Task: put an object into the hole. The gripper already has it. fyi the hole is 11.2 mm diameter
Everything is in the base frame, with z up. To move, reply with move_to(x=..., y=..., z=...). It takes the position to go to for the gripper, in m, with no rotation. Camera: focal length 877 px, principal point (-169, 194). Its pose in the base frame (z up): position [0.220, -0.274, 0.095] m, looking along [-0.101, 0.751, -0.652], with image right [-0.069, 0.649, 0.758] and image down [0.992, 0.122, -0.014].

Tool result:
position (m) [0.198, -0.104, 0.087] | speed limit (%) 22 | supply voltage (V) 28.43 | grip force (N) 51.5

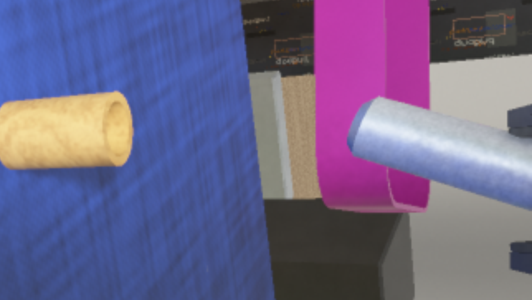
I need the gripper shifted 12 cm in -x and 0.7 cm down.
move_to(x=0.078, y=-0.104, z=0.080)
